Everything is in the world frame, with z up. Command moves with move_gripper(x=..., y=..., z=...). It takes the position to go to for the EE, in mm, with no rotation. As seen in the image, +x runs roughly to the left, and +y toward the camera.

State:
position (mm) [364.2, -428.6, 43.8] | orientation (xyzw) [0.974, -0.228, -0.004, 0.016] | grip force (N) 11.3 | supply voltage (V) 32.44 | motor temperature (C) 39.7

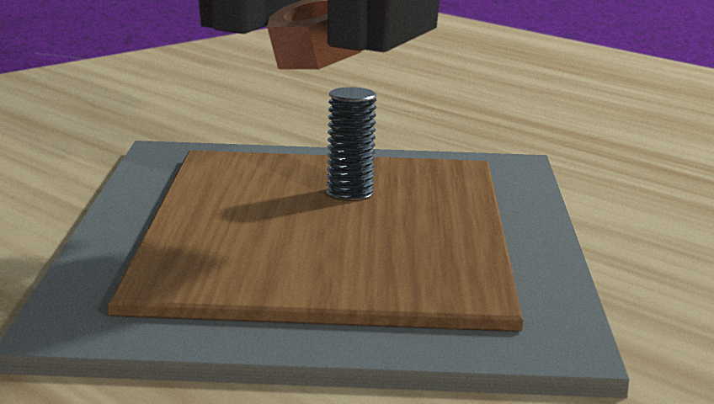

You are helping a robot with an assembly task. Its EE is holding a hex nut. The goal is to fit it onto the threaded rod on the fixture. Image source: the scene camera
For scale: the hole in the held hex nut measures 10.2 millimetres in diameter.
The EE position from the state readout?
[364.2, -428.6, 43.8]
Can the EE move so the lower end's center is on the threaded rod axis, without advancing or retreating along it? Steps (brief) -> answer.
Now at [364.2, -428.6, 43.8]
Move by [-5.8, -13.8, 0.0]
x: 364.2 - 5.8 = 358.4
y: -428.6 - 13.8 = -442.4
z: 43.8 + 0.0 = 43.8
Answer: move_gripper(x=358.4, y=-442.4, z=43.8)
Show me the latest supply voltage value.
32.44 V
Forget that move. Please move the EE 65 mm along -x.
move_gripper(x=299.2, y=-428.6, z=43.8)
